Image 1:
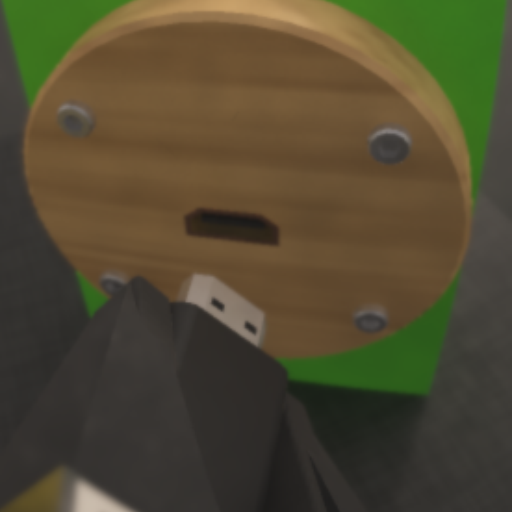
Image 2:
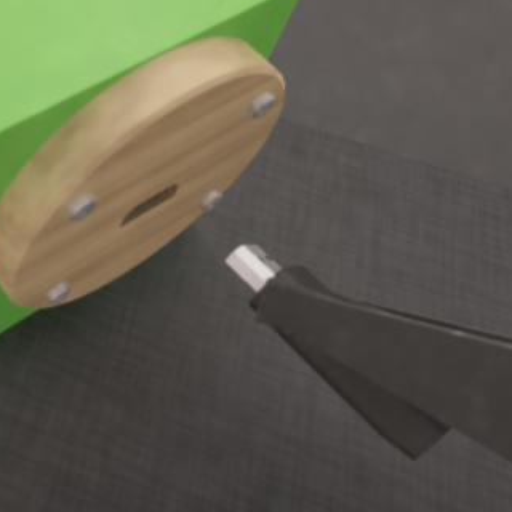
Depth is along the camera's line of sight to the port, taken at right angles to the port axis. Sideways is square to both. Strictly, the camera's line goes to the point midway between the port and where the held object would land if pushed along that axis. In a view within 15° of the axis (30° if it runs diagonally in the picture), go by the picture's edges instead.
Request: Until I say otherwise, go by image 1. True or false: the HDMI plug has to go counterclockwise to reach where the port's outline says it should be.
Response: True.
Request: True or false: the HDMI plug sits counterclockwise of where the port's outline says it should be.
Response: False.
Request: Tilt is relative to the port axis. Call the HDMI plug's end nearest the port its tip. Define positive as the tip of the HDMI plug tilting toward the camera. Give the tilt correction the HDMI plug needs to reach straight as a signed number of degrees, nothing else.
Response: 3
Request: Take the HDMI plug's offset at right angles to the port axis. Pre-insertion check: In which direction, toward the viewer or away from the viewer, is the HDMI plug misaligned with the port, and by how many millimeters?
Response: Toward the viewer, 8 mm
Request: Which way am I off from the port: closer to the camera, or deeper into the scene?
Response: Closer to the camera.
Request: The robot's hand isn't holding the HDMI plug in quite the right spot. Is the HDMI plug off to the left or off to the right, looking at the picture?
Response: It's off to the right.
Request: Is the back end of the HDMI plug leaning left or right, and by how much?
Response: Right, 3°
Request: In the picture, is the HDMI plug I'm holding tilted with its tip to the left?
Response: Yes
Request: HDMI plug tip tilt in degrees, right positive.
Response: -3
